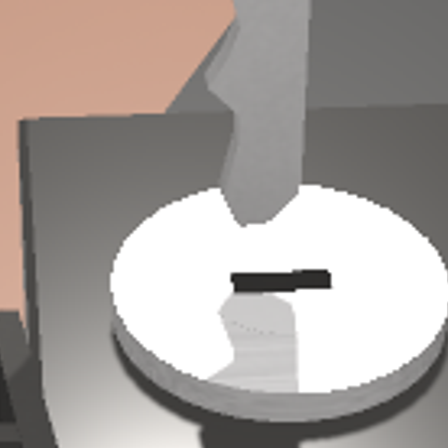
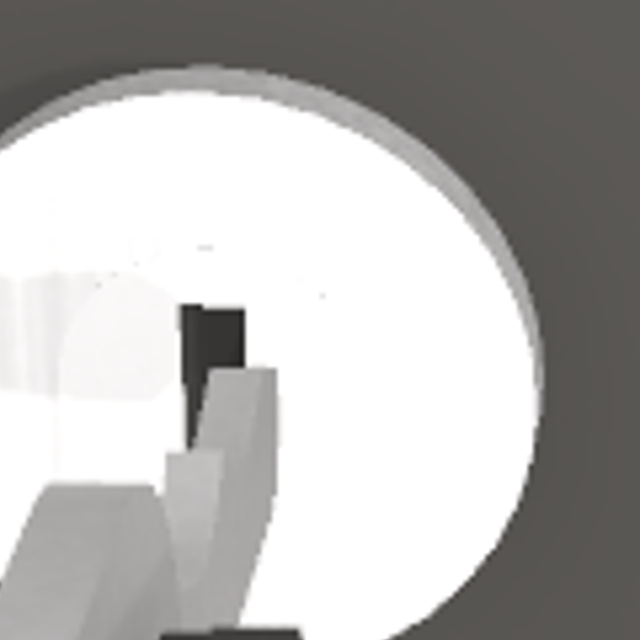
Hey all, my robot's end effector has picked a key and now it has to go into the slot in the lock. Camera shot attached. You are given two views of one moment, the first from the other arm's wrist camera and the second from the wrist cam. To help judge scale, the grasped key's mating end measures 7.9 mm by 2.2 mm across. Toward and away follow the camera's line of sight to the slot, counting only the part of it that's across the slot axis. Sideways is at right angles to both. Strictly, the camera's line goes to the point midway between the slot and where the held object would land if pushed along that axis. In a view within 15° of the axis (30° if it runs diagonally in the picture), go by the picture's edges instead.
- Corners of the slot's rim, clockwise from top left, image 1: (229, 273), (329, 269), (334, 290), (233, 294)
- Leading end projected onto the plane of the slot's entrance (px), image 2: (269, 343)
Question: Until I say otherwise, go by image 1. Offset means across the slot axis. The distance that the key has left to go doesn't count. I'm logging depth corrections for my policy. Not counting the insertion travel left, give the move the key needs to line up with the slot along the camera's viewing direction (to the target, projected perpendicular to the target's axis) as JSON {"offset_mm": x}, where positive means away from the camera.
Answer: {"offset_mm": -2.1}
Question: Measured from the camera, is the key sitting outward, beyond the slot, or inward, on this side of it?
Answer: Outward
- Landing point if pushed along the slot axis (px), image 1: (248, 265)
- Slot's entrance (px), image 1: (281, 281)
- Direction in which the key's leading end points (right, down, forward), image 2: [-0.01, -0.44, 0.90]
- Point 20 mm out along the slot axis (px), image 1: (292, 81)
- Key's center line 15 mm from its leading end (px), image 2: (198, 552)
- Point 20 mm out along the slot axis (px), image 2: (134, 608)
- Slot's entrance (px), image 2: (215, 393)
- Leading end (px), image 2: (252, 392)
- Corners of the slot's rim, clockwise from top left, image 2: (178, 303), (244, 306), (251, 480), (186, 478)
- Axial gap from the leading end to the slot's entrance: 5.0 mm
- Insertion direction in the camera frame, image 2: [0.00, -0.45, 0.89]
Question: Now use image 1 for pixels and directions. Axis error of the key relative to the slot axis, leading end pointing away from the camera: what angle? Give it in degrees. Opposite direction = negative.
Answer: 0
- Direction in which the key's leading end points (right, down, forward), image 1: [-0.05, 0.80, 0.59]
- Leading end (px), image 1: (250, 218)
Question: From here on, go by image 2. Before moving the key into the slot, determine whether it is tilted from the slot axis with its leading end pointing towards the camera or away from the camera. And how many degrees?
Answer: 1° away
